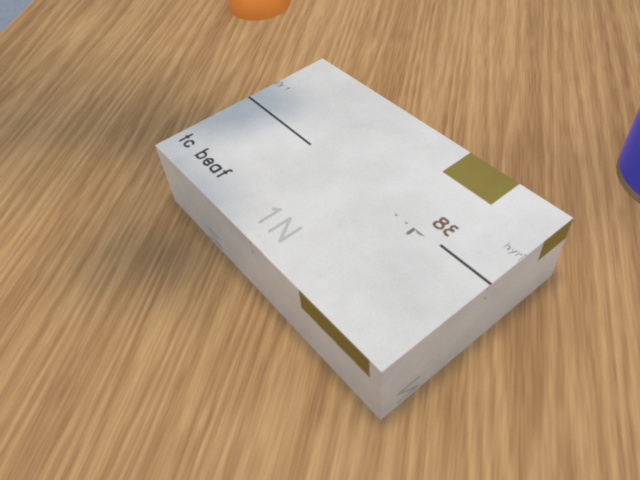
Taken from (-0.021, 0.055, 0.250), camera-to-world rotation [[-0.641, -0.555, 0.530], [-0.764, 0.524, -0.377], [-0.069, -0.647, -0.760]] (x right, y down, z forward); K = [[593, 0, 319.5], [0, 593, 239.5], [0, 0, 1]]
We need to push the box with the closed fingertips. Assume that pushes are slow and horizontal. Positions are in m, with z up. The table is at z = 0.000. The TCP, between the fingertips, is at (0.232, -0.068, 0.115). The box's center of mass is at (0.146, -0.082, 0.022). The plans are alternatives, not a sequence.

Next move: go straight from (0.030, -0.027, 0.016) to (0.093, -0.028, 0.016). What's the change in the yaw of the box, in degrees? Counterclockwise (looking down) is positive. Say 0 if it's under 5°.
-16

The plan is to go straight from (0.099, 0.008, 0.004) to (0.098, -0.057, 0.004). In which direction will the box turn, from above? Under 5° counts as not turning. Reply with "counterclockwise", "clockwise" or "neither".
counterclockwise

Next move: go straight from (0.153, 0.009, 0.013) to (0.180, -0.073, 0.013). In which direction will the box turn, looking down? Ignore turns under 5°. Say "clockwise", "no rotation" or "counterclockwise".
clockwise

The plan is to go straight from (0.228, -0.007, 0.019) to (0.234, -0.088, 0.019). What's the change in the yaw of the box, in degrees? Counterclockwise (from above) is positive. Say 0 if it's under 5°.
-31
